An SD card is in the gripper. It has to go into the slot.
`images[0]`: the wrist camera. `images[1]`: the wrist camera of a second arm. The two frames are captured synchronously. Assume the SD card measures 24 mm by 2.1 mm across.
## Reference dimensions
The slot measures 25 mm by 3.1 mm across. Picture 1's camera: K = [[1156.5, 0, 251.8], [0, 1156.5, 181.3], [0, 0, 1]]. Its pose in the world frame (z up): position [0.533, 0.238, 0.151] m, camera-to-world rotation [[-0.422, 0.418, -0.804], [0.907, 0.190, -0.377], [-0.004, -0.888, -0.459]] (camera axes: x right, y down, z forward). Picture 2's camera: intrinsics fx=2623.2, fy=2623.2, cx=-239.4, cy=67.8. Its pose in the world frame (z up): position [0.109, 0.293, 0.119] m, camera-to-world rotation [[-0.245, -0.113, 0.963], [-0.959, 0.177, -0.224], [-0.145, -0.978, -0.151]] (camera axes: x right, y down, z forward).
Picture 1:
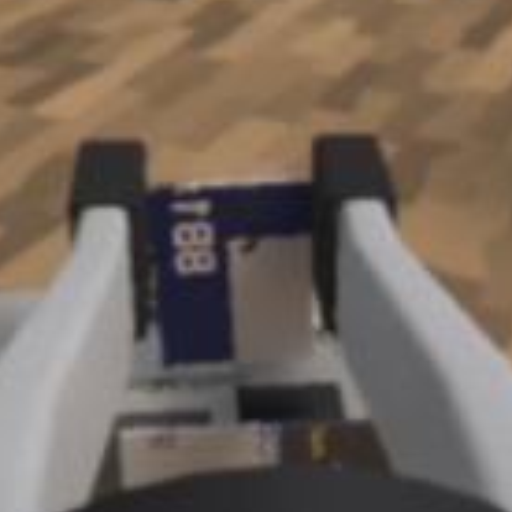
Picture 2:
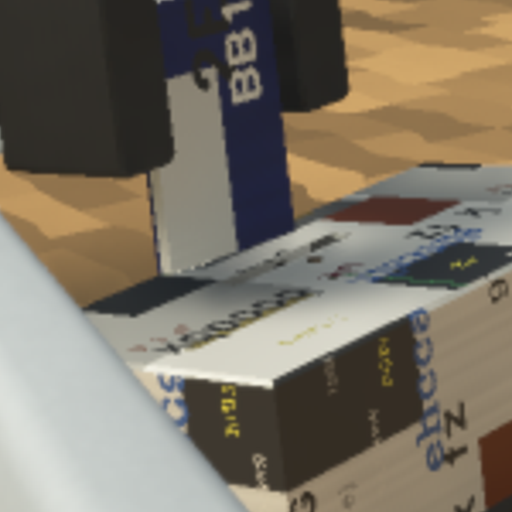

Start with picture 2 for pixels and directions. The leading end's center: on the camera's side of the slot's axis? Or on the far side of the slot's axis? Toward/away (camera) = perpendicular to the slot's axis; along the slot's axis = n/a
camera's side

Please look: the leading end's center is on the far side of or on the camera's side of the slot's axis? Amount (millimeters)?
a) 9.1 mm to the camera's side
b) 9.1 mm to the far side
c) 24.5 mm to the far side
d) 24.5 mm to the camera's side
a

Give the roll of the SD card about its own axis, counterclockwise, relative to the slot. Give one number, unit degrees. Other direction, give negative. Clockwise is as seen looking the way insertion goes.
-1

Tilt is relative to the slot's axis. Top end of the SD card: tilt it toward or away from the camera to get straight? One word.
toward
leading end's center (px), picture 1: (238, 358)
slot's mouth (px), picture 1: (168, 381)
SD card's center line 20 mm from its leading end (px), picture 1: (232, 252)
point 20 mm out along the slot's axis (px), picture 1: (163, 275)
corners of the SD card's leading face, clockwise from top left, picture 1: (163, 359), (312, 349), (313, 357), (162, 367)
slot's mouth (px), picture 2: (285, 258)
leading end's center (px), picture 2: (228, 253)
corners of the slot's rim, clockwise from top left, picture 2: (214, 284), (333, 232), (353, 234), (235, 286)
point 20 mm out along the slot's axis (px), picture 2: (266, 100)
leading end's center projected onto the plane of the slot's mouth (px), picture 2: (232, 282)
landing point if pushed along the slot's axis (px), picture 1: (238, 377)

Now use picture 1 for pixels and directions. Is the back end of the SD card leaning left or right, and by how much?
Left, 2°

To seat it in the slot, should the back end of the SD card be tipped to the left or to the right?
right
